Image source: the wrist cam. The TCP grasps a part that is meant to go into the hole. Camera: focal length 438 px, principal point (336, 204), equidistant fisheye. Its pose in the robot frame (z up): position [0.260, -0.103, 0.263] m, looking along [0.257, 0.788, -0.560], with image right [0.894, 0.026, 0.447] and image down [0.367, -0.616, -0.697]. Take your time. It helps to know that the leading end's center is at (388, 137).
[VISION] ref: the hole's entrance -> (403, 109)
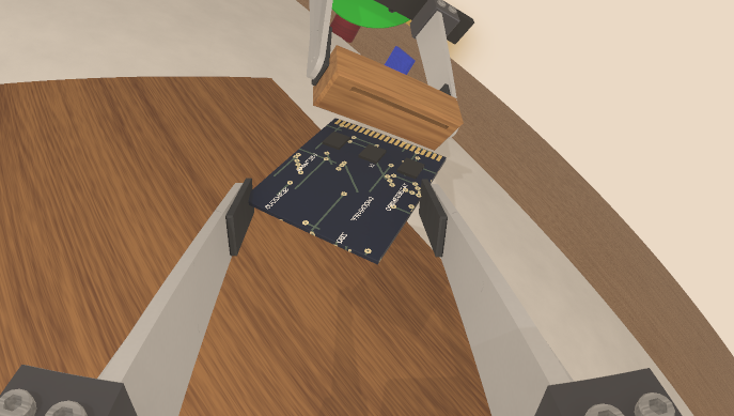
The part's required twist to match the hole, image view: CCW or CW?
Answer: CW
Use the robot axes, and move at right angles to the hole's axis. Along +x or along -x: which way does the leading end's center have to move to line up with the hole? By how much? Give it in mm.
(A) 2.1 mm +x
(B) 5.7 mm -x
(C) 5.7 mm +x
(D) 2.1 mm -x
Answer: C
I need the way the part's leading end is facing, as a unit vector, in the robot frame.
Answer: [0.41, 0.88, 0.25]
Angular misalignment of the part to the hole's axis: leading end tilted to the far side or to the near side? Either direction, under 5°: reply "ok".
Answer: Far side
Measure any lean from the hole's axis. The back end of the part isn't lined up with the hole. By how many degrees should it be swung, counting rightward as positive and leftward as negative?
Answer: +27°
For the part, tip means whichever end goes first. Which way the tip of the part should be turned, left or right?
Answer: It should be turned to the left.
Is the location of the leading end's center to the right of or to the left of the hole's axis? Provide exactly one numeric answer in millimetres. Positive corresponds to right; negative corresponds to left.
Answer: -6.7
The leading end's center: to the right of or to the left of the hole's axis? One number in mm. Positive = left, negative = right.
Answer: 6.7
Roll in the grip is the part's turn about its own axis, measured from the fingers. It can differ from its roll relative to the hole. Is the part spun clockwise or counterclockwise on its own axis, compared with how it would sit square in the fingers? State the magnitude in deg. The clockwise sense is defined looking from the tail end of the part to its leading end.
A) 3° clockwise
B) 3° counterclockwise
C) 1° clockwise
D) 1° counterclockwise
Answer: A
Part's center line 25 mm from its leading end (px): (356, 173)
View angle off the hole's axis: 45°
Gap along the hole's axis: 13.9 mm
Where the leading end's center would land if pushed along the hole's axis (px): (385, 110)
